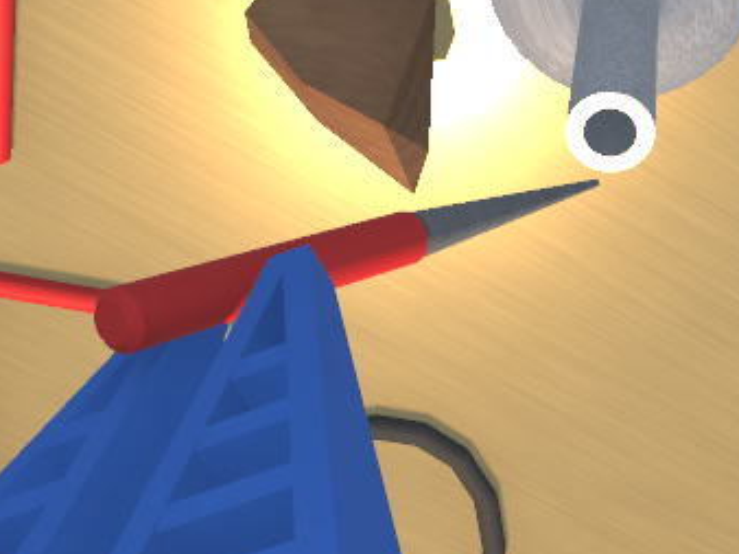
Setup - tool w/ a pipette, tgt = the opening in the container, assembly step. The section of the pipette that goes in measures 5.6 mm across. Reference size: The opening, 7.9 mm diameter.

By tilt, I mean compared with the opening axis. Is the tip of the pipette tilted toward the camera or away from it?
away
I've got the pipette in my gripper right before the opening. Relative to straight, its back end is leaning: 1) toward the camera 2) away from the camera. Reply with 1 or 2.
1
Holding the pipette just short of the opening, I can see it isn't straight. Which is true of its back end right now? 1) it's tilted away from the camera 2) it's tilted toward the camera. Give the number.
2
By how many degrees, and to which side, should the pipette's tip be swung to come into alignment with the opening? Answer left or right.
28 degrees, left
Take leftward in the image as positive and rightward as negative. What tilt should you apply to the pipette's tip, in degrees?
28°
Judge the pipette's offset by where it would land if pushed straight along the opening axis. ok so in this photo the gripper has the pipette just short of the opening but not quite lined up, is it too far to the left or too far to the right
too far to the left
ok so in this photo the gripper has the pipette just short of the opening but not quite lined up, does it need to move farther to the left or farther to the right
farther to the right
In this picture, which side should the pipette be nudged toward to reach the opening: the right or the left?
It should be nudged toward the right.
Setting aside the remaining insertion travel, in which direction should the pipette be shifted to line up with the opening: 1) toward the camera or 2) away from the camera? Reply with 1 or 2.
1
